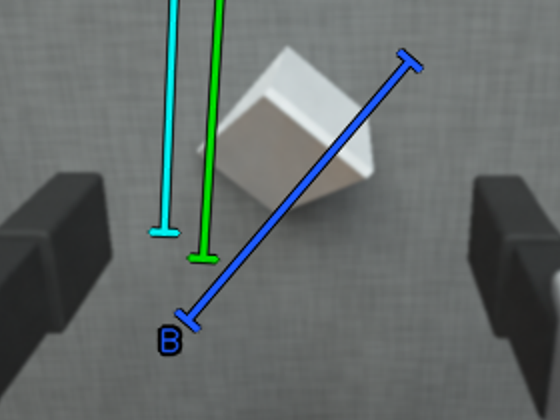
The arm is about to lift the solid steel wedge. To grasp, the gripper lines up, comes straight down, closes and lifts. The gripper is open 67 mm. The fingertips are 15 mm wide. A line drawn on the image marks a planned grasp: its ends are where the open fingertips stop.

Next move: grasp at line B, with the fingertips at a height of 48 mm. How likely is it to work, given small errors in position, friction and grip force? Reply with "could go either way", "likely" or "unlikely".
unlikely
